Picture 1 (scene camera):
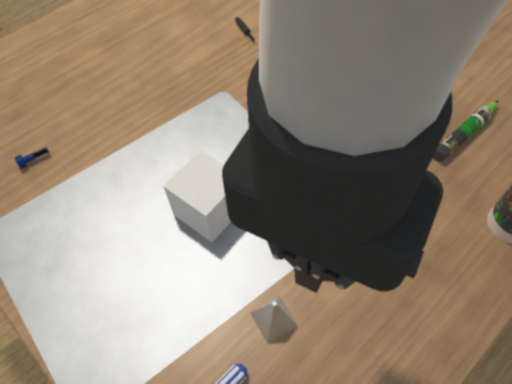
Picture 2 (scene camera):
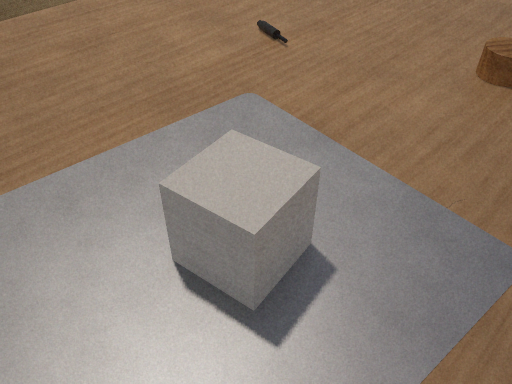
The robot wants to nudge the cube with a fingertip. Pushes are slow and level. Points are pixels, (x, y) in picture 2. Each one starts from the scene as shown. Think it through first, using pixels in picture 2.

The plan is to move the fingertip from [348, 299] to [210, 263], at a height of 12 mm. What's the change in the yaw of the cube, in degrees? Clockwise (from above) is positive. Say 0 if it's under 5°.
Center of mass: [242, 216]
Looking along the push, its line passes 22 mm left of the center of mass.
Pushing on the left turns it clockwise.
Answer: 54

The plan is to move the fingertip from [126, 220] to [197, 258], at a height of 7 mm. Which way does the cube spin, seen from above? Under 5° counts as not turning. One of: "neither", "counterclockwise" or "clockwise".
Center of mass: [242, 216]
Looking along the push, its line passes 22 mm right of the center of mass.
Pushing on the right turns it counterclockwise.
Answer: counterclockwise

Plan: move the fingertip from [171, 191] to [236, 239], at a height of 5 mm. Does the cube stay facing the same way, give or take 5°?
Center of mass: [242, 216]
The line of the push goes through the center of mass.
That leaves almost no lever to turn it.
Answer: Yes
